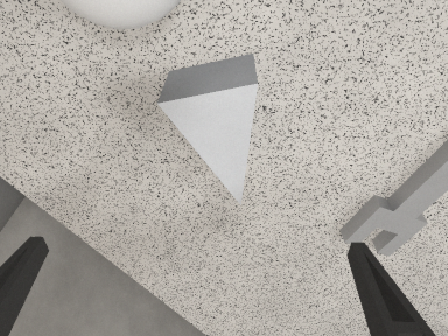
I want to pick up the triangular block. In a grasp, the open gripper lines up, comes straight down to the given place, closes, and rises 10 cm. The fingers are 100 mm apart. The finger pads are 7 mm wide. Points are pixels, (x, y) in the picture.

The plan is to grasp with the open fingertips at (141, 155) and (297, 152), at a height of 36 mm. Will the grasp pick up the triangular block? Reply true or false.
true
